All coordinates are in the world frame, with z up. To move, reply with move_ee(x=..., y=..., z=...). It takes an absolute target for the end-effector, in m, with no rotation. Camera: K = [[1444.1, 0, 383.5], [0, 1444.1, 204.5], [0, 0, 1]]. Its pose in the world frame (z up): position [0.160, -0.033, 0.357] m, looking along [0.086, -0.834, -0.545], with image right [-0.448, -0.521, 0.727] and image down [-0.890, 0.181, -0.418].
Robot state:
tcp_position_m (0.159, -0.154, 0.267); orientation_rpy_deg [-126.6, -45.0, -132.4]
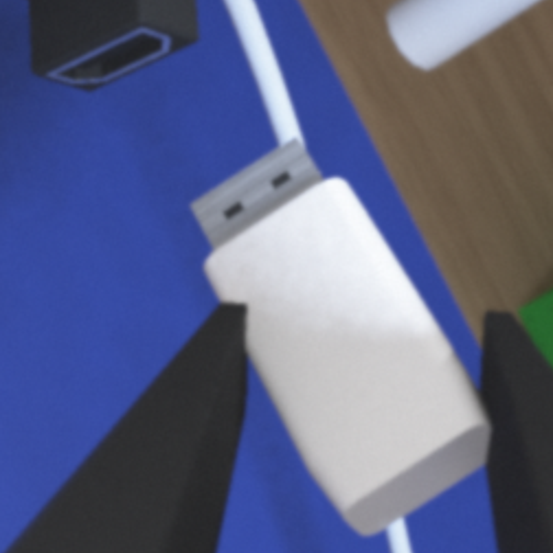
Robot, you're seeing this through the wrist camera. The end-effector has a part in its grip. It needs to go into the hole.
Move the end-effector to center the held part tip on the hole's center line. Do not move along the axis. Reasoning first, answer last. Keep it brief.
Now at (0.159, -0.154, 0.267)
Move by (0.006, 0.011, -0.007)
x: 0.159 + 0.006 = 0.165
y: -0.154 + 0.011 = -0.143
z: 0.267 - 0.007 = 0.260
Answer: move_ee(x=0.165, y=-0.143, z=0.260)
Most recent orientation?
[-126.6, -45.0, -132.4]
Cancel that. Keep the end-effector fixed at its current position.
move_ee(x=0.159, y=-0.154, z=0.267)
